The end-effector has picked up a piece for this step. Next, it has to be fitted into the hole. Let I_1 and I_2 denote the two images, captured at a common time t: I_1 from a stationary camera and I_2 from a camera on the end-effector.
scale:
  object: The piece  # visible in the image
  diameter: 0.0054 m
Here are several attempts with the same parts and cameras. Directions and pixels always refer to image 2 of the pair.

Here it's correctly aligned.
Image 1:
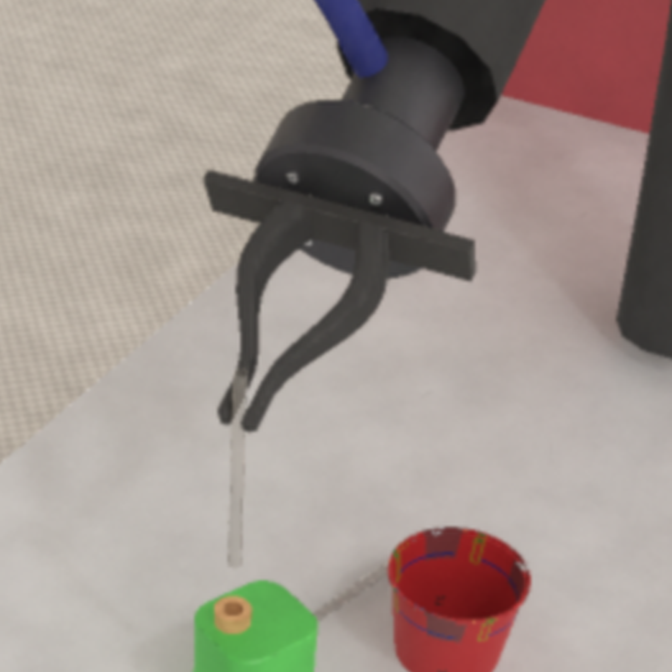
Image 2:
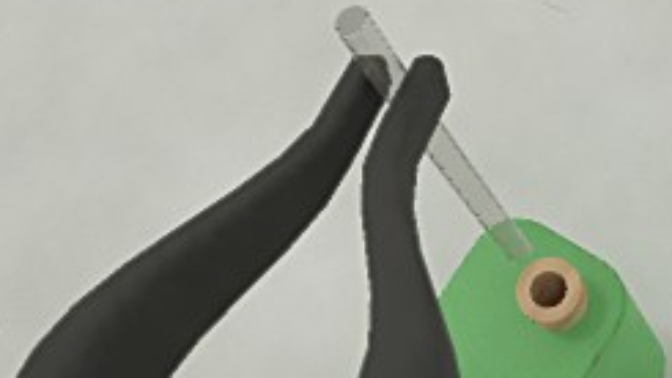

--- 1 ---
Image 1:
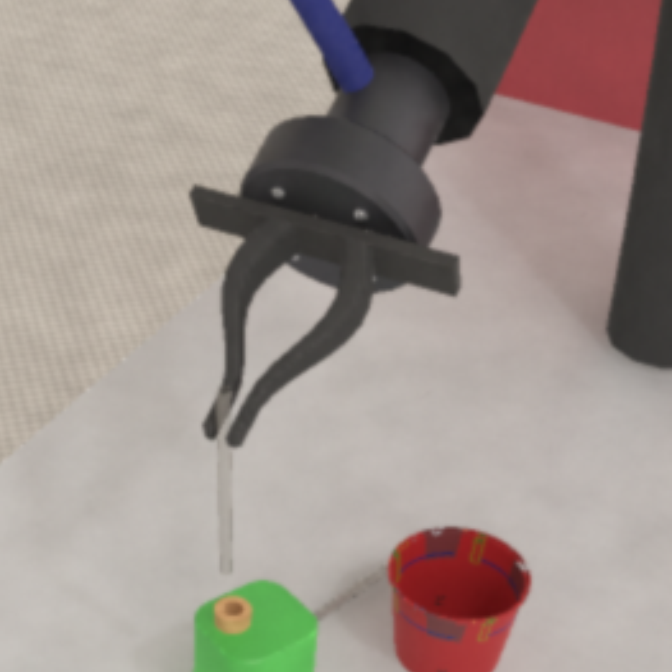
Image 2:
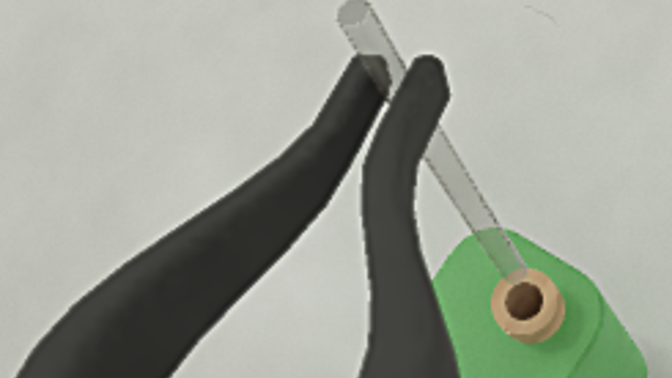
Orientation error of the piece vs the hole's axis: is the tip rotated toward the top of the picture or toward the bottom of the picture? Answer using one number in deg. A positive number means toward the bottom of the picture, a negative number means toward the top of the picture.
+3.7

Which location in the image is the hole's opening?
(524,301)

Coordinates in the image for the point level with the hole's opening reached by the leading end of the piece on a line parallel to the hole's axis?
(539,301)

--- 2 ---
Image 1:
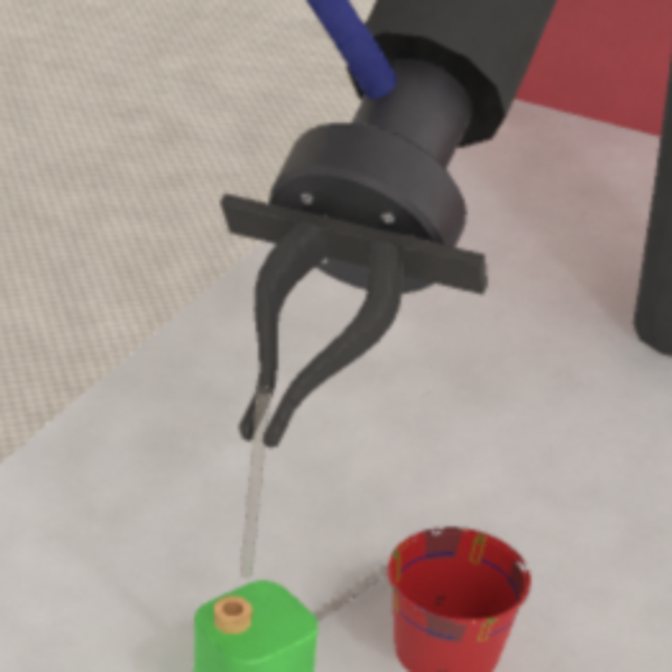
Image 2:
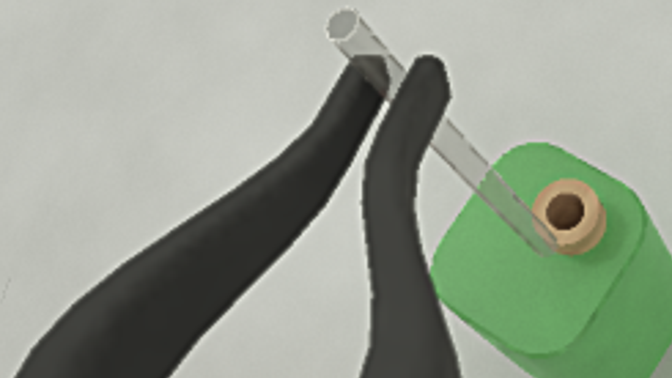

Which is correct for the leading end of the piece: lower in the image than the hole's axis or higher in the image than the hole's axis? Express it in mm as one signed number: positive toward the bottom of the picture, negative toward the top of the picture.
+11.3

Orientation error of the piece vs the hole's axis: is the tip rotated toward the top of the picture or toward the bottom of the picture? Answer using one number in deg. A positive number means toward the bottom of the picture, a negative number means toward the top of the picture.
-0.8

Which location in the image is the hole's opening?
(565,211)

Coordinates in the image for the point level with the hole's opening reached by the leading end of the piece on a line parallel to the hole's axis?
(559,261)

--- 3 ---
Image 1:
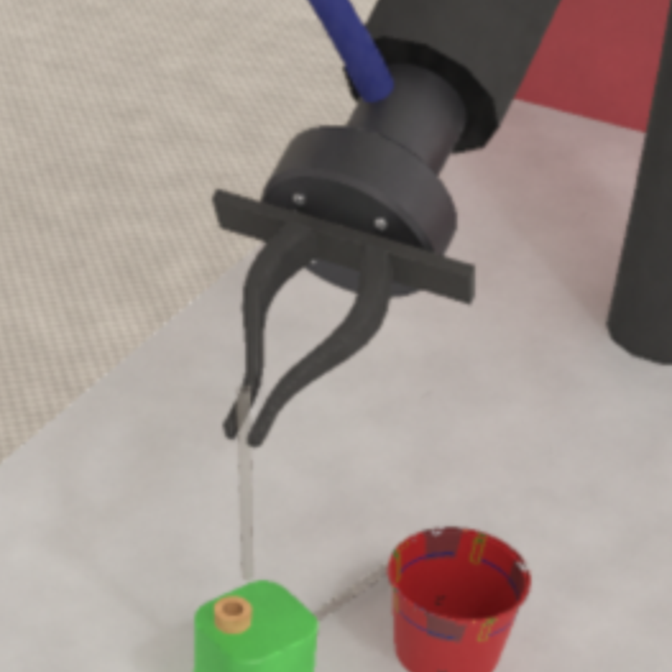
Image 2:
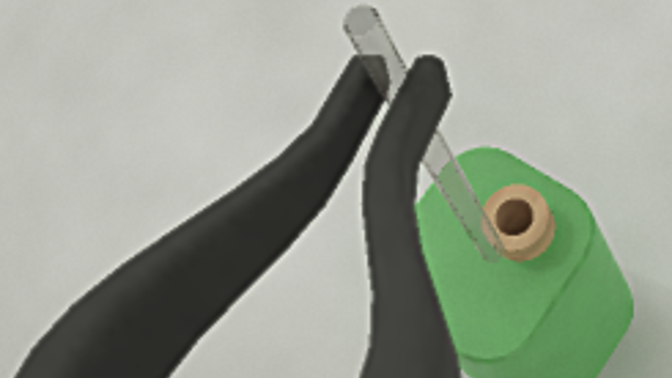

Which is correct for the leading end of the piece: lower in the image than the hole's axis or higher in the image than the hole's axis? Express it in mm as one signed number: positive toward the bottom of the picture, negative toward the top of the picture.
+11.1

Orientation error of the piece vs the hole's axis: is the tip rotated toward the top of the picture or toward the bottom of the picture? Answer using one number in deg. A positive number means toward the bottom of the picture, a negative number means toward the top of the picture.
0.0

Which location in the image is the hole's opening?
(514,217)

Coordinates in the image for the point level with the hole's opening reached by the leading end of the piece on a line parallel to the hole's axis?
(503,265)

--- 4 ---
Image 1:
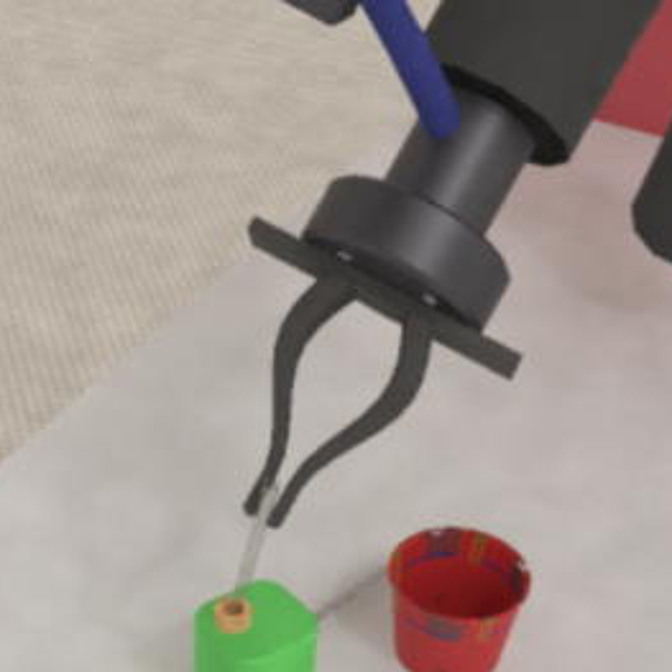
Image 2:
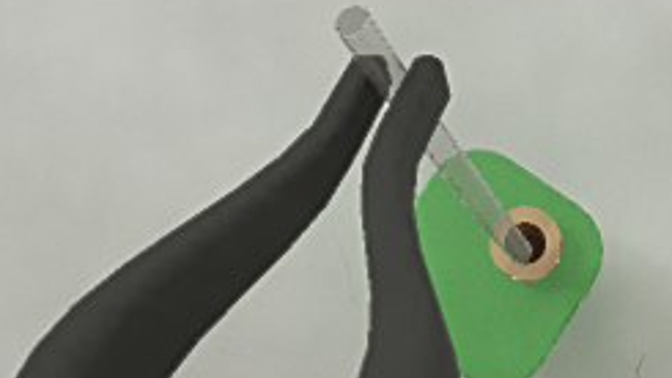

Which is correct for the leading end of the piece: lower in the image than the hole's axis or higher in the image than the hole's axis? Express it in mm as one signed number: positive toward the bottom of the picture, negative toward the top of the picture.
+2.1

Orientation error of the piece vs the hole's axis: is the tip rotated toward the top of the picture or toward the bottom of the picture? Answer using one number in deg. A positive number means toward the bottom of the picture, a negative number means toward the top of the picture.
+15.5

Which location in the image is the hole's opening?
(525,243)

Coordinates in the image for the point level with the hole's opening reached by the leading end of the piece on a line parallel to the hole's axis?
(519,253)

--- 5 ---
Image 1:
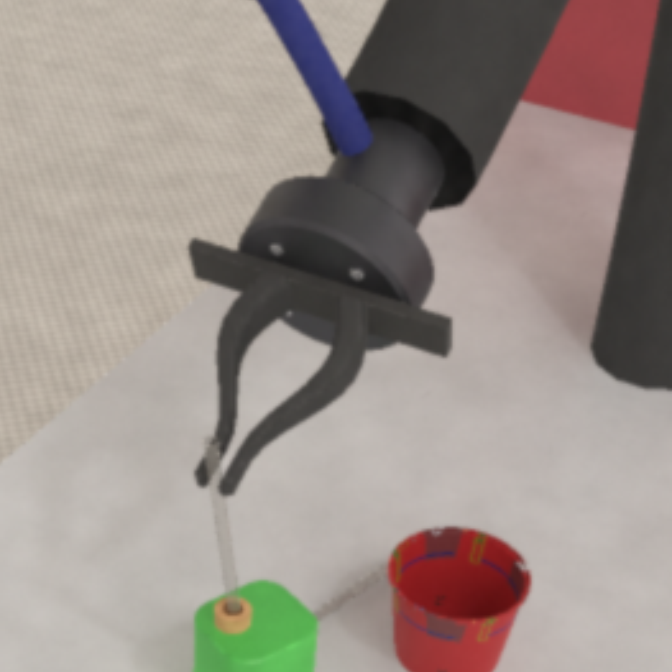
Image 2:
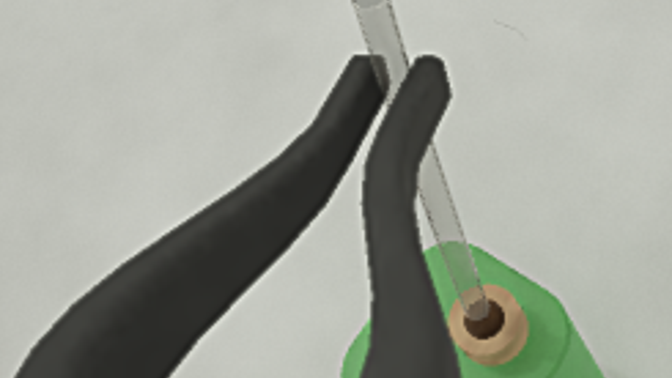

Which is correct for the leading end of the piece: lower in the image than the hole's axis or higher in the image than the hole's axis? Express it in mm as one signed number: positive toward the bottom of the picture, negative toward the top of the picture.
-1.3

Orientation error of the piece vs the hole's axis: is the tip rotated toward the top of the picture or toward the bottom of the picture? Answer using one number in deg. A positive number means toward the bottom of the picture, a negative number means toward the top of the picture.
+7.6

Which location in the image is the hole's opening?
(484,319)

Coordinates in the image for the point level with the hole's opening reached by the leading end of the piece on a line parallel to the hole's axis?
(479,312)
